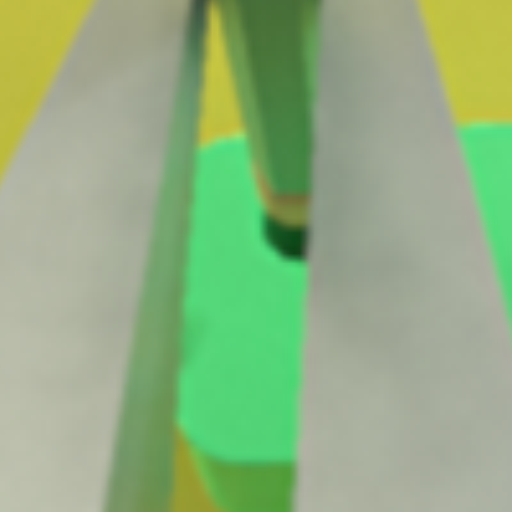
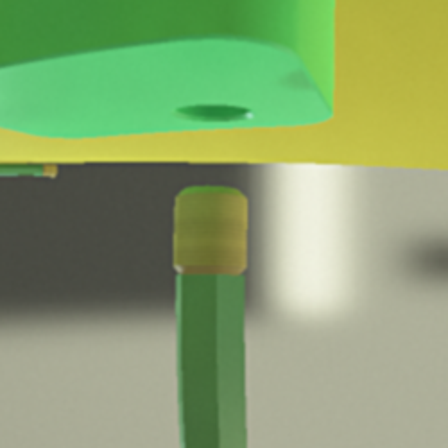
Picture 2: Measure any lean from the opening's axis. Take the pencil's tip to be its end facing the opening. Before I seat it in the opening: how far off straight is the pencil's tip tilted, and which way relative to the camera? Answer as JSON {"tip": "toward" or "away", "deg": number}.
{"tip": "away", "deg": 7}

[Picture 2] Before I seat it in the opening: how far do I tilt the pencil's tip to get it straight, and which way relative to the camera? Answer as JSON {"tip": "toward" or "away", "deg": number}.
{"tip": "toward", "deg": 7}

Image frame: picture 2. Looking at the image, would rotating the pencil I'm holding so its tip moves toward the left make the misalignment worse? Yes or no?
No

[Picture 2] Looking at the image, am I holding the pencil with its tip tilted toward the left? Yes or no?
No

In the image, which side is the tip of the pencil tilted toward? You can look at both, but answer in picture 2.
Right
